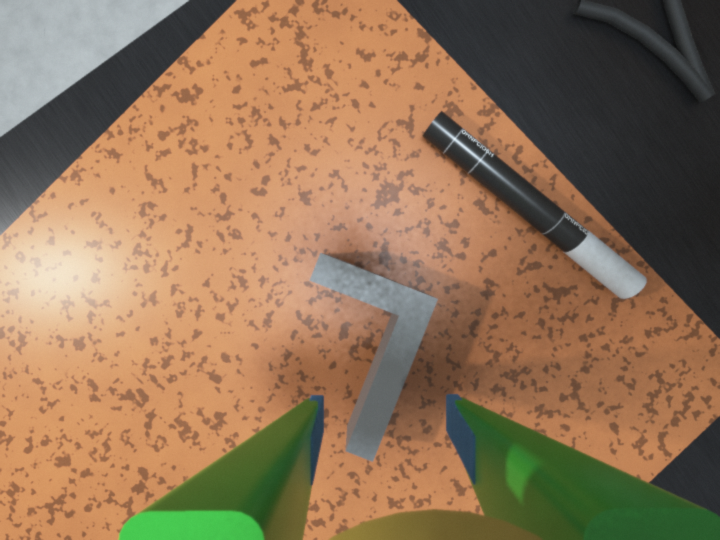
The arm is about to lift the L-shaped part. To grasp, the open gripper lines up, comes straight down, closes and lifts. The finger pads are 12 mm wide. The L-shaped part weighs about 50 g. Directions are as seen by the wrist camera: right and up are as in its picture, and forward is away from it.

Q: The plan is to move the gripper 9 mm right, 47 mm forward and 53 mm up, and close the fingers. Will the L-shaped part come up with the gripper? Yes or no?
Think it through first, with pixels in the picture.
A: Open fingertips: (349, 279) and (441, 278)
Their height above the table: 12 mm
Way in: a finger hits the L-shaped part at (347, 266).
Answer: No
